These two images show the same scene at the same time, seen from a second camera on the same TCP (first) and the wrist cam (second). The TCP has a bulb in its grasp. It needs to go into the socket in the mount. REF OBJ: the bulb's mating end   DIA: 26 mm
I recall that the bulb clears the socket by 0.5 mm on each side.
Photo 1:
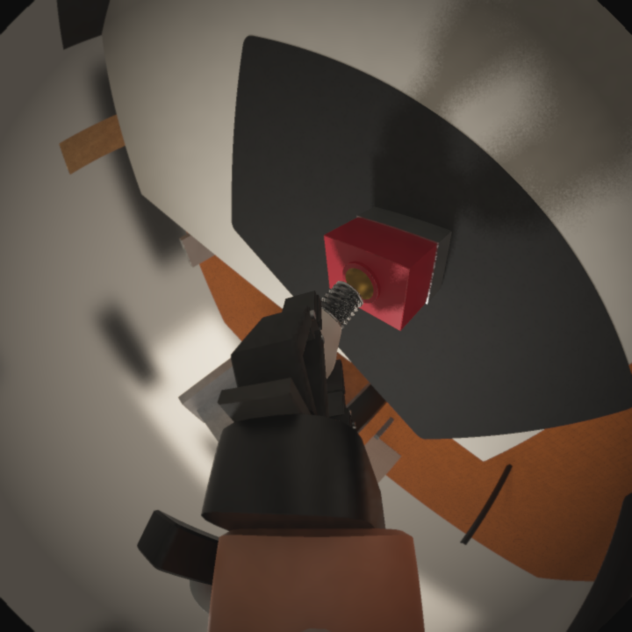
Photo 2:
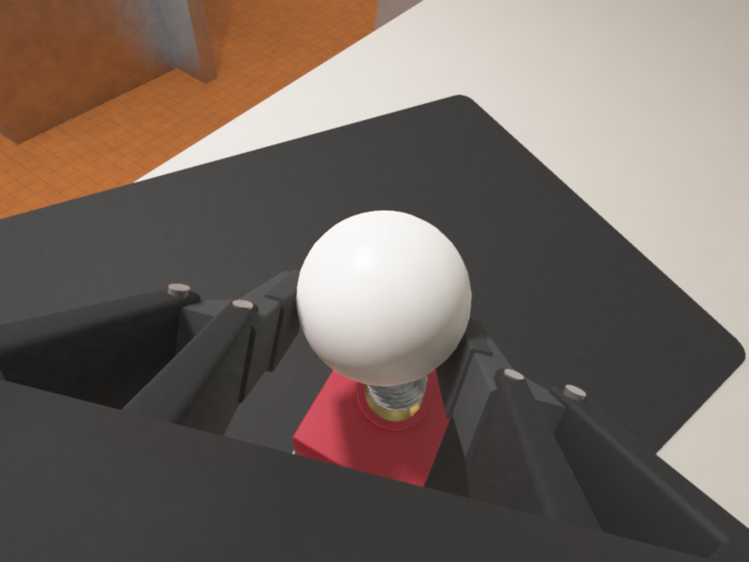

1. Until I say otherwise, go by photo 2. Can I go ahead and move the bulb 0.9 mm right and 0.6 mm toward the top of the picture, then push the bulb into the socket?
No. Tilt the bulb's back end 15° right and 9° toward the bottom of the picture, pivoting on its leading end. Then make that move, and slide it straight in.
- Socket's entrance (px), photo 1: (359, 284)
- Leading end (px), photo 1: (350, 292)
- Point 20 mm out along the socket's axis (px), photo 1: (341, 297)
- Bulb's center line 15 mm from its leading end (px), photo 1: (337, 307)
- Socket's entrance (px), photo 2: (394, 390)
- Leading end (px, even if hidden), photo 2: (397, 384)
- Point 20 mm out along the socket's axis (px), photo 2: (403, 375)
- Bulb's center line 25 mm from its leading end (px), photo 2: (392, 353)
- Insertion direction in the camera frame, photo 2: [-0.15, 0.52, 0.84]
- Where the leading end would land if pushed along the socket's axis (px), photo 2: (392, 391)
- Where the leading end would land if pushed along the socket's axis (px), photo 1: (360, 285)
